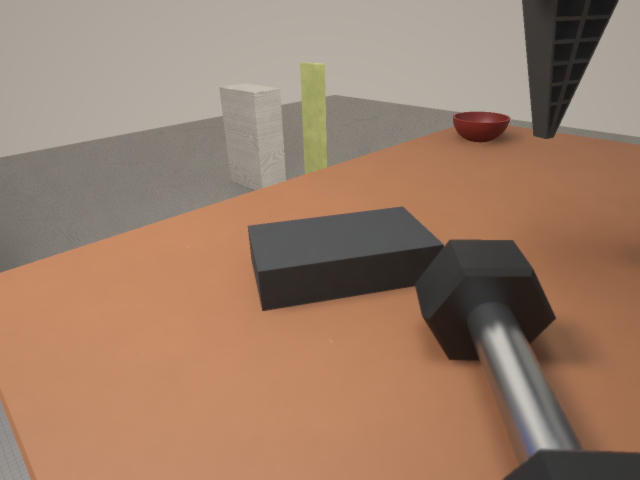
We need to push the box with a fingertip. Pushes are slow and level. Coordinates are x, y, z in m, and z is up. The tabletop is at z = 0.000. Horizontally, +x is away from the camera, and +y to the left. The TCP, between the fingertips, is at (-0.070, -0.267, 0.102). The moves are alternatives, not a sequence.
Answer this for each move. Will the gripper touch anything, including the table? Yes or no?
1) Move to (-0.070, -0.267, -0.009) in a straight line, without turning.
Yes
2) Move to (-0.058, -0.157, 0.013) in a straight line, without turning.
Yes
